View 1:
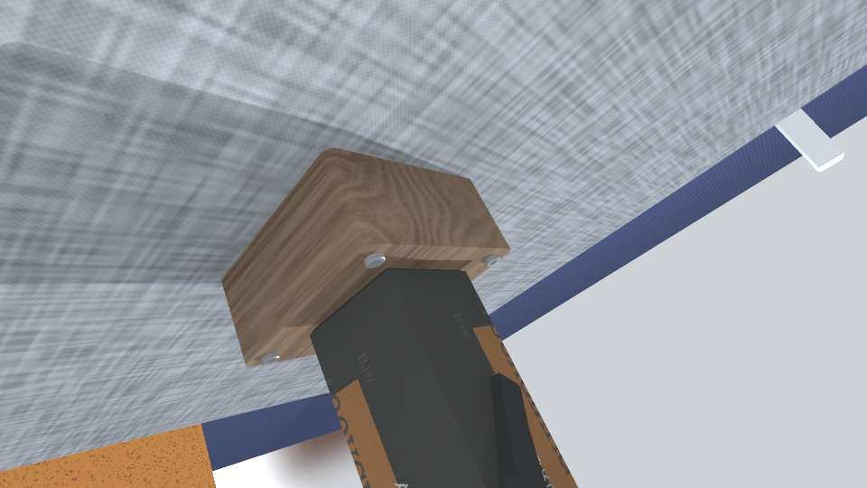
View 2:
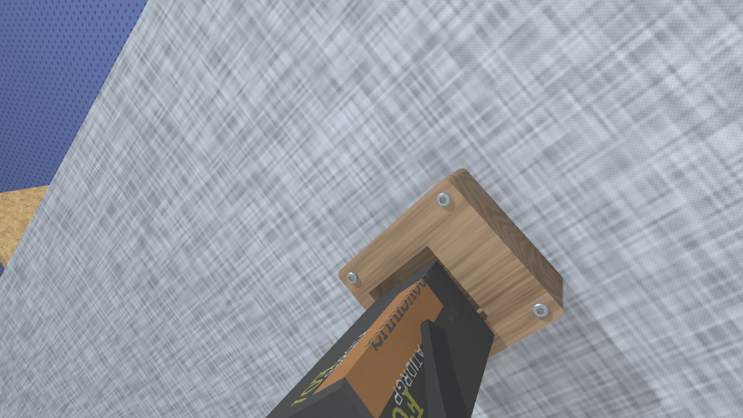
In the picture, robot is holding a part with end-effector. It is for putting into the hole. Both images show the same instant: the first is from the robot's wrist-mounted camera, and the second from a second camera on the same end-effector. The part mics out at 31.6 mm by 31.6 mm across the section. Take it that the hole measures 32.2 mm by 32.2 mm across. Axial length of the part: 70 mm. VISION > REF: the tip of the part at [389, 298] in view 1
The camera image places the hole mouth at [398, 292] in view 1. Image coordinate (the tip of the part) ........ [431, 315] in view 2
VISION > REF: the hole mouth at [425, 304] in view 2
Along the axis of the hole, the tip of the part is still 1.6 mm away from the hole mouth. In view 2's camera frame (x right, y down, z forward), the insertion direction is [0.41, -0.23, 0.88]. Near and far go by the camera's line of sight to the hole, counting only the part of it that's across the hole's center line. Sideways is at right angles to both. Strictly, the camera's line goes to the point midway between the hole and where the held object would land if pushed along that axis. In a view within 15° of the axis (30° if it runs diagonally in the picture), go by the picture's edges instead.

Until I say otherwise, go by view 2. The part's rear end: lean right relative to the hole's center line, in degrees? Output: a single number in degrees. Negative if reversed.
0
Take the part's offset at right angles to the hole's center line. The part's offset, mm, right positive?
4.1 mm
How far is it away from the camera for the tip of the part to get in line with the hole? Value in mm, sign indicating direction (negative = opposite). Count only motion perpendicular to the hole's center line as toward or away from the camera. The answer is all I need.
-1.4
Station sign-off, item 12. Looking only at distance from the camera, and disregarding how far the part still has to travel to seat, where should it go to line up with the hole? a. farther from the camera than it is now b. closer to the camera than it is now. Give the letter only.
b
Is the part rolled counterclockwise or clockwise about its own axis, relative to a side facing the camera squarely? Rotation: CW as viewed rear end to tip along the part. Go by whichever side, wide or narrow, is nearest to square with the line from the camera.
Clockwise
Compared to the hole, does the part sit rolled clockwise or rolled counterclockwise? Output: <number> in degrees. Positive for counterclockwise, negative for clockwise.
-3
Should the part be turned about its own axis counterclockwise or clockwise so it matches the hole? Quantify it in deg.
3 degrees counterclockwise
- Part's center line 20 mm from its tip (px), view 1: [419, 367]
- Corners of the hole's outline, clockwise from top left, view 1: [319, 326], [391, 260], [472, 260], [403, 315]
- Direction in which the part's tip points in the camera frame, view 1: [-0.42, -0.83, 0.38]
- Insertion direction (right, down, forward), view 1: [-0.42, -0.83, 0.38]
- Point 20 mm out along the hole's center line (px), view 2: [406, 331]
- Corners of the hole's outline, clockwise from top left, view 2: [368, 292], [427, 245], [489, 317], [423, 358]
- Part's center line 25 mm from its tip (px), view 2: [408, 353]
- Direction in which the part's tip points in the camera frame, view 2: [0.41, -0.23, 0.88]
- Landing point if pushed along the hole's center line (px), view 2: [433, 313]
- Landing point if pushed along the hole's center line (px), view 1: [386, 293]
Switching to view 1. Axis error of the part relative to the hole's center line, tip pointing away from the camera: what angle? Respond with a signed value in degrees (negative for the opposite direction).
0
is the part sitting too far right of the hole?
no
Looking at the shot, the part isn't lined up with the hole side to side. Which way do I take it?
Right
